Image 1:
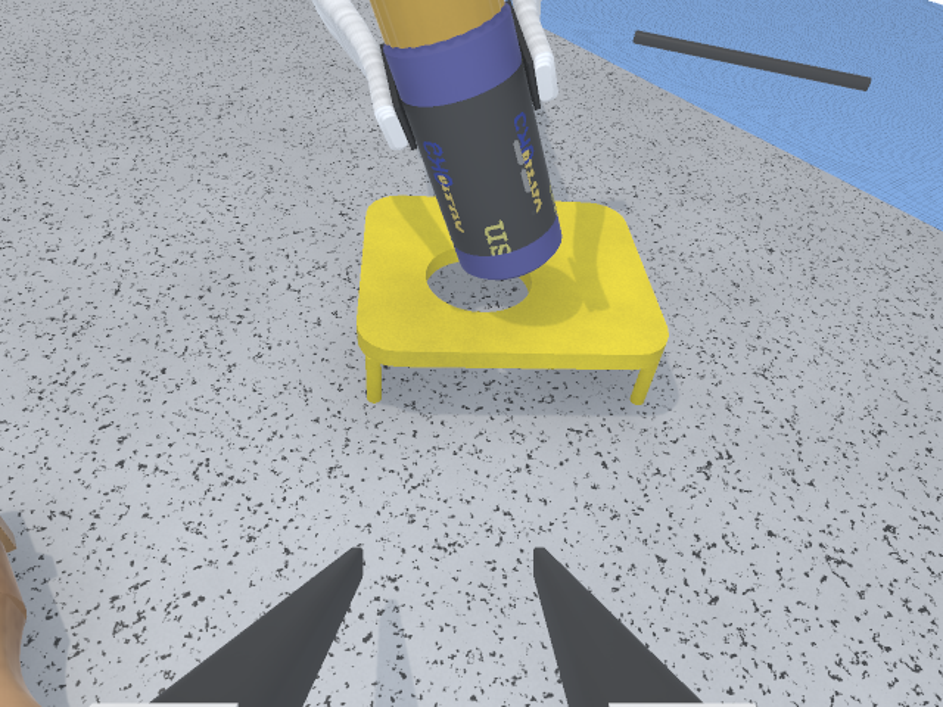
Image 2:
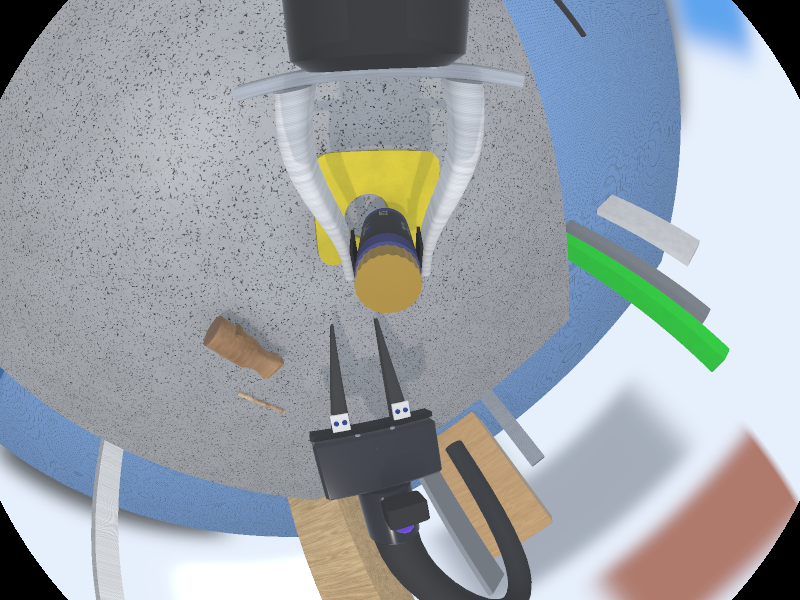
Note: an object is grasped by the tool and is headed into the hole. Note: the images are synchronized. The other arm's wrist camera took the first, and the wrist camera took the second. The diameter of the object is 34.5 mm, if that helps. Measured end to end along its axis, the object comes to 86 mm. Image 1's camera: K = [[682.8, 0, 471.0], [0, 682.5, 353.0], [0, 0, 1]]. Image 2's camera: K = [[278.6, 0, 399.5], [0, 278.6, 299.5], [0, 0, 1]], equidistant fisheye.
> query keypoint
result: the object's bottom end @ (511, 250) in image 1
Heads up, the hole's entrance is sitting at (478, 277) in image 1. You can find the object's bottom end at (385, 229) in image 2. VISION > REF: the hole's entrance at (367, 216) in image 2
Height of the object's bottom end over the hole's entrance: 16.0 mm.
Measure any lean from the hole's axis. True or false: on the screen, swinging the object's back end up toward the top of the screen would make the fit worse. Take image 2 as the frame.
True
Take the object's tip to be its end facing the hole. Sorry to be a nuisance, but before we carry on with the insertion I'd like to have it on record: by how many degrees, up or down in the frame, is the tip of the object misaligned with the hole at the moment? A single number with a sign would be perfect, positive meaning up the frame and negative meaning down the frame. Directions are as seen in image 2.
-3.4°
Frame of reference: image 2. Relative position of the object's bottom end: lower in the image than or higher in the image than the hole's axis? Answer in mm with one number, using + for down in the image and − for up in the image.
6
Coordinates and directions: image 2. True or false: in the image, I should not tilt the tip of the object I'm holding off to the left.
False
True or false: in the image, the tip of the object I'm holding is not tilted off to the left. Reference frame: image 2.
True
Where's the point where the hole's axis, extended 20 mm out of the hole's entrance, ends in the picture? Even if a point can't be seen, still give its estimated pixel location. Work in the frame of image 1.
(484, 229)
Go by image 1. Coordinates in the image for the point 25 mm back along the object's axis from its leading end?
(491, 184)
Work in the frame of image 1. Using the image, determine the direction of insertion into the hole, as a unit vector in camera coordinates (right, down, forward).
[-0.08, 0.72, 0.69]
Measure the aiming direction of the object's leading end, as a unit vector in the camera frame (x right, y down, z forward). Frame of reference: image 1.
[0.27, 0.71, 0.65]
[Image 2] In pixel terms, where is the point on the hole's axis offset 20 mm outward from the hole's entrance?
(376, 224)
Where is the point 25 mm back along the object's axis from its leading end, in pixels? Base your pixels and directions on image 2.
(385, 240)
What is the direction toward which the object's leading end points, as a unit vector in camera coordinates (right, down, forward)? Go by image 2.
[-0.06, -0.54, 0.84]
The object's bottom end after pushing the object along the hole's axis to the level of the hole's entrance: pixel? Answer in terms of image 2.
(378, 222)
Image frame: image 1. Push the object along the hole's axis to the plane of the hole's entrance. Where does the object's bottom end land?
(505, 288)
